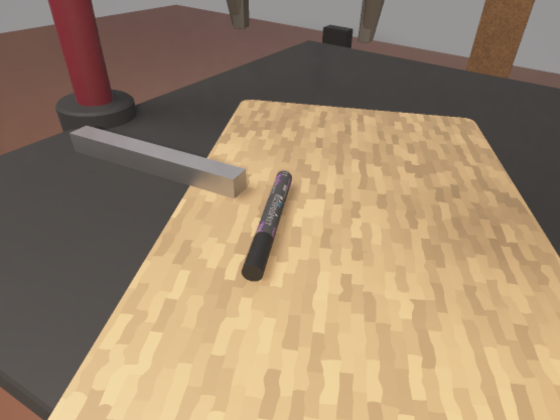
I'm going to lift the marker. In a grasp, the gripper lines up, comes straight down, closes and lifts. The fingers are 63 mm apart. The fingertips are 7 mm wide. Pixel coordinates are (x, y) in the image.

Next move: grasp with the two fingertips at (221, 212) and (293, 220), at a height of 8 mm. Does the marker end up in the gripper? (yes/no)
yes
